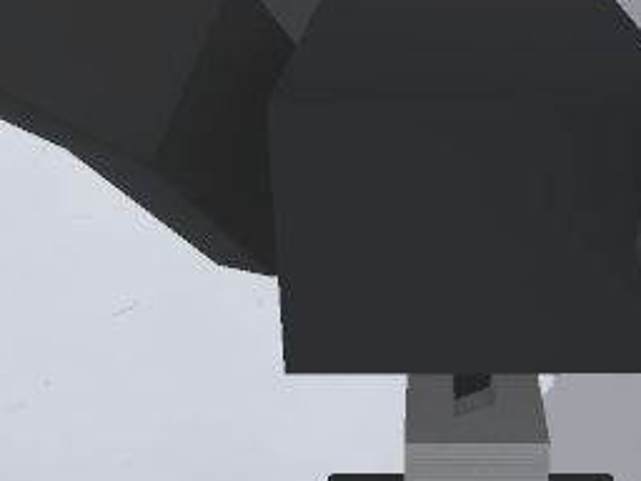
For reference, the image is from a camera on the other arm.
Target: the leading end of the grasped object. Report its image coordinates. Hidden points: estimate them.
(469, 350)

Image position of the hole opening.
(471, 363)

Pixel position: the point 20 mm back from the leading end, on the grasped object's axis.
(471, 172)

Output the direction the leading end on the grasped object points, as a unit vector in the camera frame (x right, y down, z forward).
[0.00, 0.89, 0.45]

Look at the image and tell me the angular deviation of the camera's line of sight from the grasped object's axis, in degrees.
64

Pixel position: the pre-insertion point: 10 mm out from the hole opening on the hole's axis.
(473, 280)

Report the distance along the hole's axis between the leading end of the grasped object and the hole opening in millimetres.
3 mm

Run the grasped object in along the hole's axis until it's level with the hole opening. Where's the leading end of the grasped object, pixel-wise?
(468, 372)

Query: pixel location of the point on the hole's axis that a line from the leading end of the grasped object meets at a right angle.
(472, 341)

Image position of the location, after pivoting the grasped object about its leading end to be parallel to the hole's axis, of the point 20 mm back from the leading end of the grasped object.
(472, 171)

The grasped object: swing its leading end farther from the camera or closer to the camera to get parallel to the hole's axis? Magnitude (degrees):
0°

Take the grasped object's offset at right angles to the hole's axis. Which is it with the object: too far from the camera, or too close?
Too close to the camera, 2 mm.

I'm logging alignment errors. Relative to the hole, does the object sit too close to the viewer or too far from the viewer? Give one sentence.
It sits too close to the viewer.

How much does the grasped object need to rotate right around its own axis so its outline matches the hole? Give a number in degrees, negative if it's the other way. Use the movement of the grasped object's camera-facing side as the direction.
0

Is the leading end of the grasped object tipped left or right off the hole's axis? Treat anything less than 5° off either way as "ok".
ok

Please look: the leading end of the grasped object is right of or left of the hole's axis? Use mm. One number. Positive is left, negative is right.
0

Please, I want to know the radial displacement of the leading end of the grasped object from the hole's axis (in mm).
2
